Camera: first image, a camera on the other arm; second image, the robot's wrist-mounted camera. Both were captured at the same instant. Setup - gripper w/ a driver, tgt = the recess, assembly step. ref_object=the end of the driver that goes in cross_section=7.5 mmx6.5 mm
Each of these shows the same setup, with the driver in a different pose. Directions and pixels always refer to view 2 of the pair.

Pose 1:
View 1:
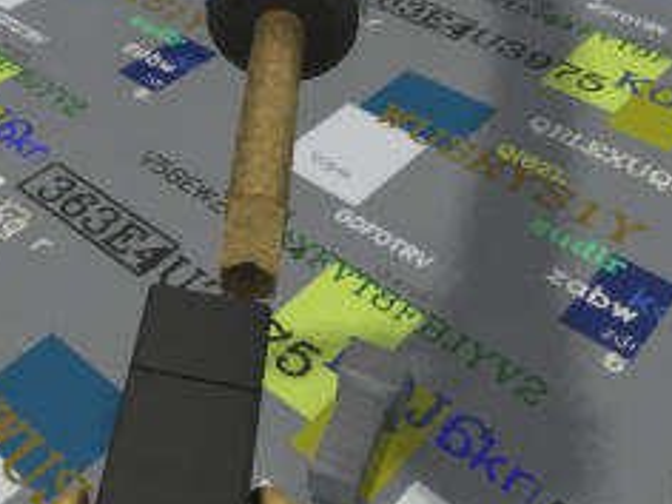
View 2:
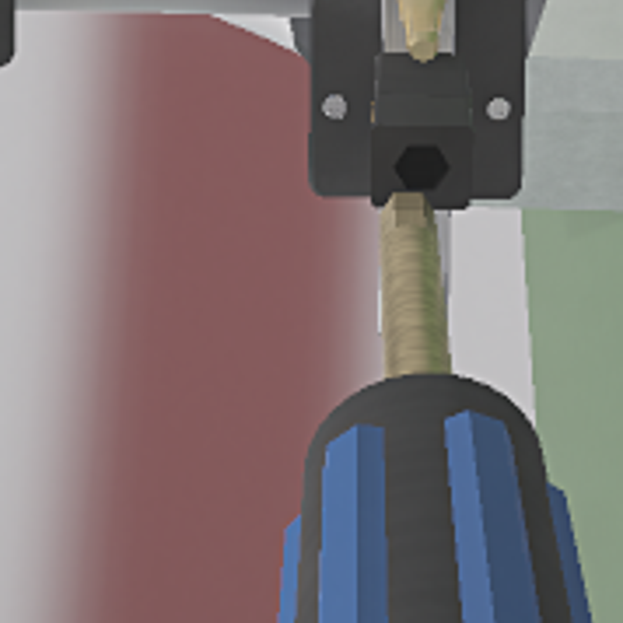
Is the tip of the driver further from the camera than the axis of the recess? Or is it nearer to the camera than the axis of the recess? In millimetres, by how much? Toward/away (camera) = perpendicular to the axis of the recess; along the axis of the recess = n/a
further, 3 mm
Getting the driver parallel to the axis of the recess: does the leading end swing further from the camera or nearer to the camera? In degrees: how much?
nearer, 1 degree
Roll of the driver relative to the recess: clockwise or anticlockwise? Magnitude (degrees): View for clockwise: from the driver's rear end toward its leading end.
0 degrees
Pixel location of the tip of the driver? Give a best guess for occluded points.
[407, 212]
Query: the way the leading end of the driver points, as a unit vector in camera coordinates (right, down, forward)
[-0.07, -0.34, 0.94]
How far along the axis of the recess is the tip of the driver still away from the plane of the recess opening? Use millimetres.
7 mm

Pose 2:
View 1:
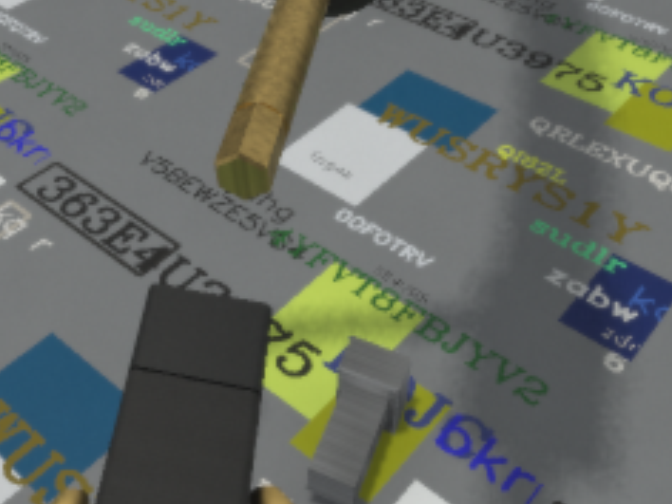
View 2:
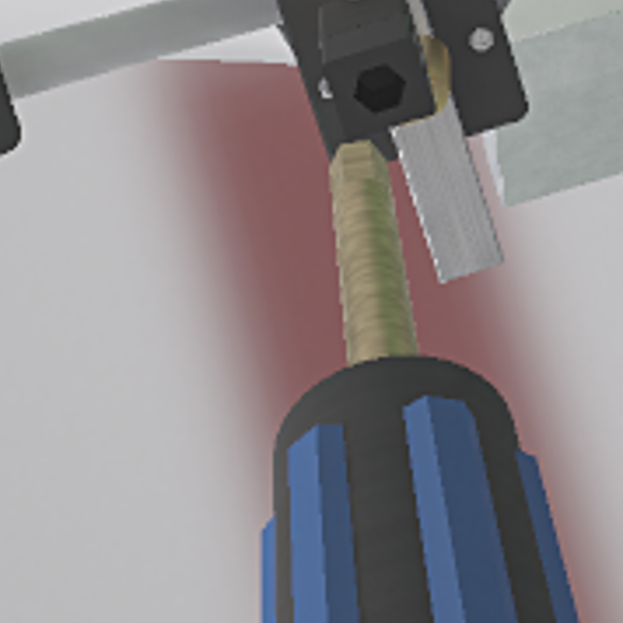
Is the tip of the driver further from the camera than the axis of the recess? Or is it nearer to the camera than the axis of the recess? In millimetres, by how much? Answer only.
further, 2 mm
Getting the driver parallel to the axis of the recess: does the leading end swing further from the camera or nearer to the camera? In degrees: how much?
further, 6 degrees
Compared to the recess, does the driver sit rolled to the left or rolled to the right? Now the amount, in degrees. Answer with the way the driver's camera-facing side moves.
right, 11 degrees
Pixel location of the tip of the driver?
[357, 161]
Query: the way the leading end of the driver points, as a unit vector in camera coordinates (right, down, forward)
[-0.14, -0.43, 0.89]
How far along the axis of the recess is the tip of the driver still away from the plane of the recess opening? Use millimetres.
20 mm

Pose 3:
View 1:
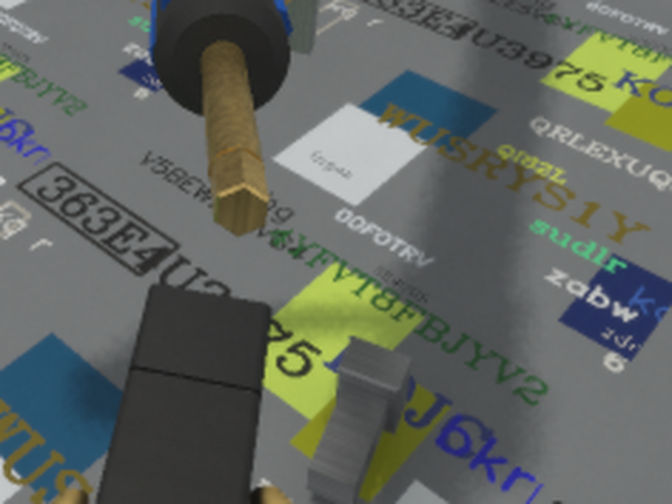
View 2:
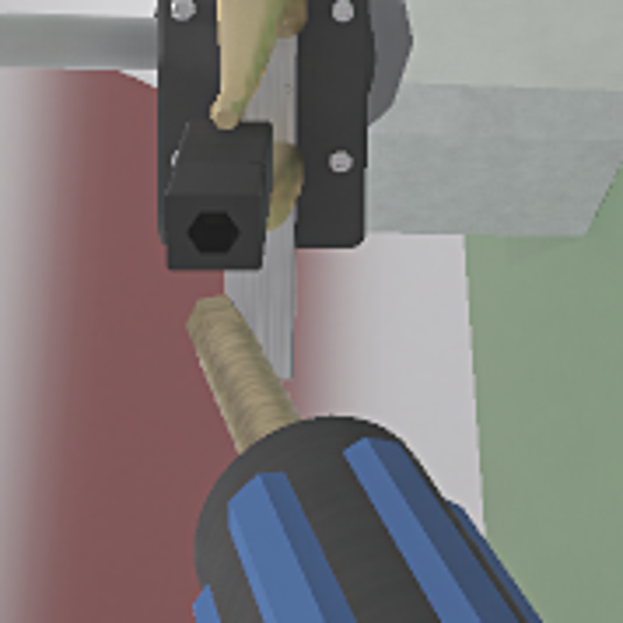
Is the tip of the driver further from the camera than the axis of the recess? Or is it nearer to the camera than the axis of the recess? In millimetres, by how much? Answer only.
further, 1 mm
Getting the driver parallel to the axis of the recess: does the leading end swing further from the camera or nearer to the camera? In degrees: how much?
nearer, 13 degrees
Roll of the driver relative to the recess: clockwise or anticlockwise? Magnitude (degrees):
anticlockwise, 2 degrees
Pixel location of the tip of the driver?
[213, 318]
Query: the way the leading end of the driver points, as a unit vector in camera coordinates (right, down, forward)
[-0.36, -0.18, 0.92]
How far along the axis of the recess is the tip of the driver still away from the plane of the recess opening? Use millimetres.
21 mm

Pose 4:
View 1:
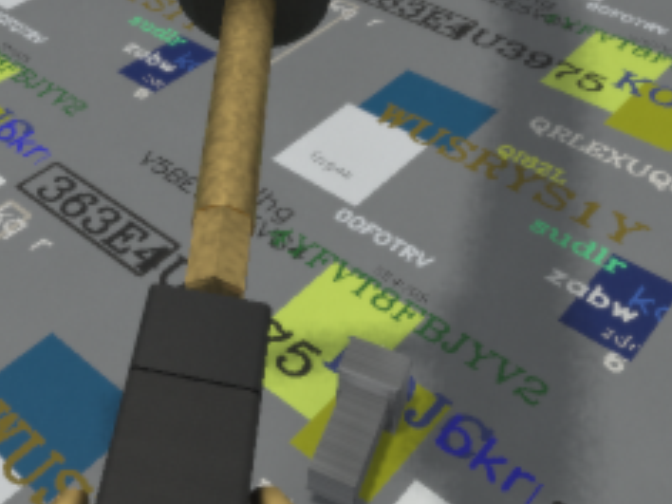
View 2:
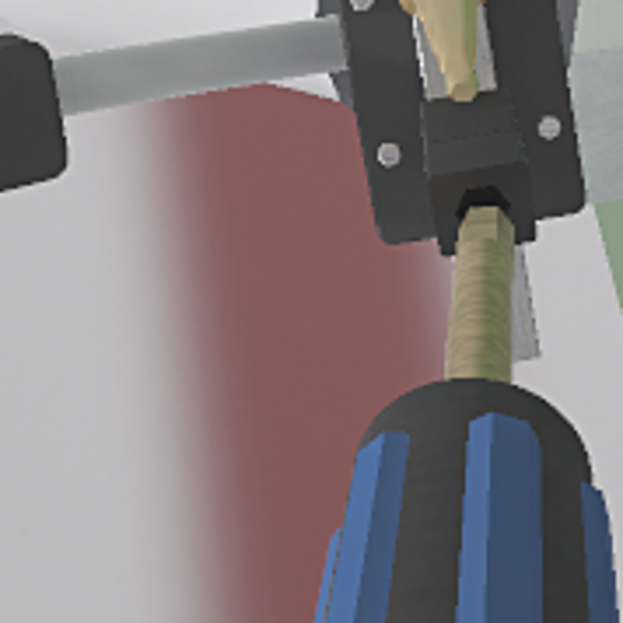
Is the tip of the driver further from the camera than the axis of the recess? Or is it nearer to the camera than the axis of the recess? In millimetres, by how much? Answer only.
0 mm
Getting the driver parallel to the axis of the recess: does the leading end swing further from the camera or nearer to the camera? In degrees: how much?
nearer, 3 degrees
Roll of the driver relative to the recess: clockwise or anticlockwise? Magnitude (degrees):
clockwise, 2 degrees
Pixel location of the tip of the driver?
[486, 227]
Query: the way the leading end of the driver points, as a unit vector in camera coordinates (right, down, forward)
[0.04, -0.32, 0.95]
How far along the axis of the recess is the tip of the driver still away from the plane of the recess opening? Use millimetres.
5 mm

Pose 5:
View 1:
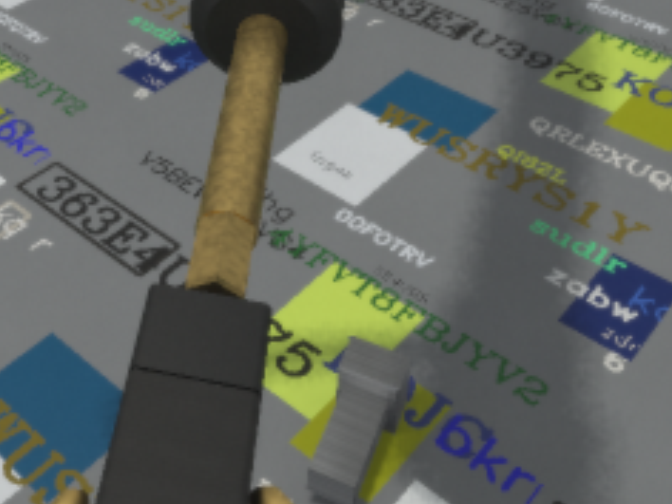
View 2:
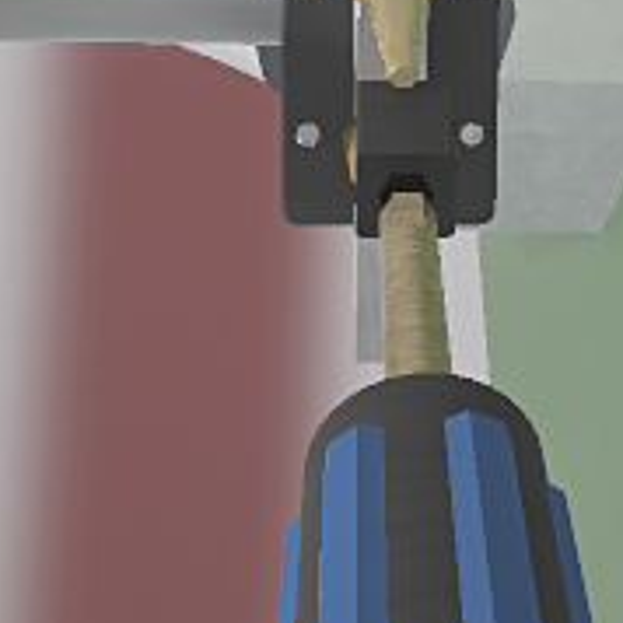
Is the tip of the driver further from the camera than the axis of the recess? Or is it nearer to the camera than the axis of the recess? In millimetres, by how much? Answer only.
0 mm
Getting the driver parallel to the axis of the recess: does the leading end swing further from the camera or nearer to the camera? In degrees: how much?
0 degrees
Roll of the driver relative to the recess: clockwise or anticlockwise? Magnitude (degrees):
0 degrees
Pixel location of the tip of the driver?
[407, 212]
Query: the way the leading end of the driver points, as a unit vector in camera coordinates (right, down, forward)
[-0.07, -0.34, 0.94]
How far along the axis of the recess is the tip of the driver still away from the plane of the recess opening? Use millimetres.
5 mm

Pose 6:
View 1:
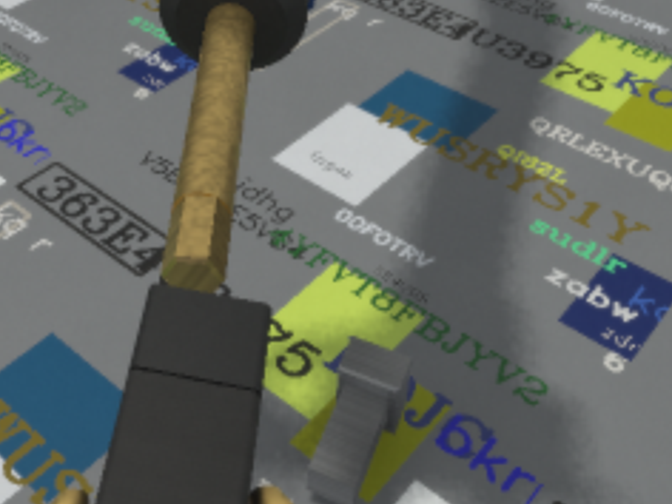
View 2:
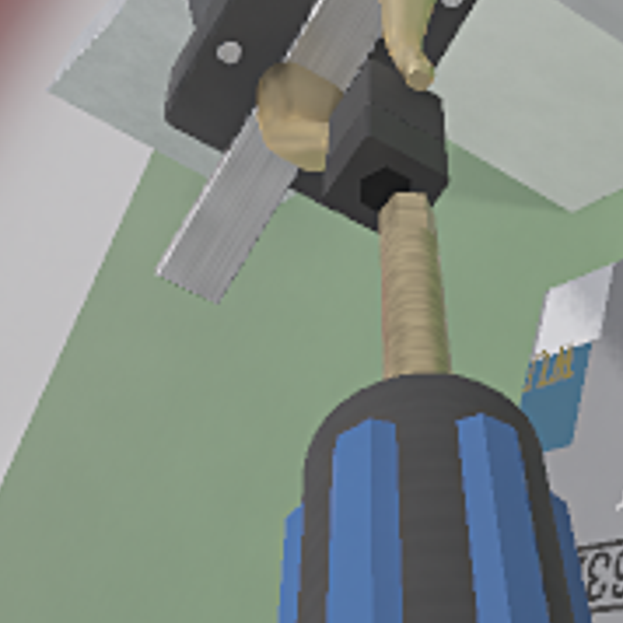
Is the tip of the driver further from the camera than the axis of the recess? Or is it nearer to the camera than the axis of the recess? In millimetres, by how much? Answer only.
nearer, 2 mm
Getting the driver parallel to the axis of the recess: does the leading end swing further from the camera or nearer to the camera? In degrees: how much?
nearer, 2 degrees
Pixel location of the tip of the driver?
[407, 212]
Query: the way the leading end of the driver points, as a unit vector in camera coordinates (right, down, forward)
[-0.07, -0.34, 0.94]
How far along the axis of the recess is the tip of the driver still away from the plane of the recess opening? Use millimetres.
9 mm
